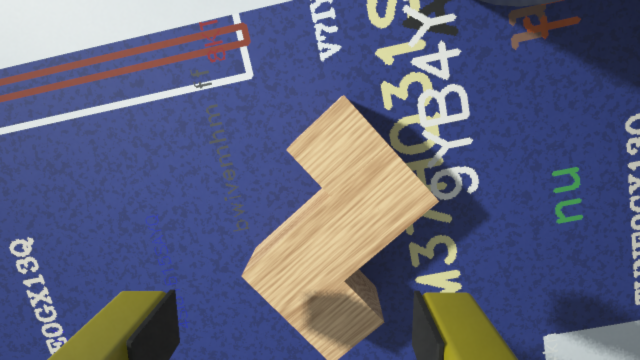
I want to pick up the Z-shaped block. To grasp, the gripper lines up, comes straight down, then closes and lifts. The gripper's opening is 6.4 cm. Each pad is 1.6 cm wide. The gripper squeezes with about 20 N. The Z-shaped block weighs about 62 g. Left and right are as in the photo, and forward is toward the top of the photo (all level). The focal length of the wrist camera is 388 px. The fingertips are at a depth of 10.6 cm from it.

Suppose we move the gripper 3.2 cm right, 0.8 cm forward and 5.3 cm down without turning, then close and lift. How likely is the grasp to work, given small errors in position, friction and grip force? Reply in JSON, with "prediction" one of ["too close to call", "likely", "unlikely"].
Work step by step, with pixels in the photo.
Open fingertips: [306, 227] and [466, 227]
Their height above the table: 2.0 cm
Way in: a finger hits the Z-shaped block at [304, 254].
Answer: {"prediction": "unlikely"}
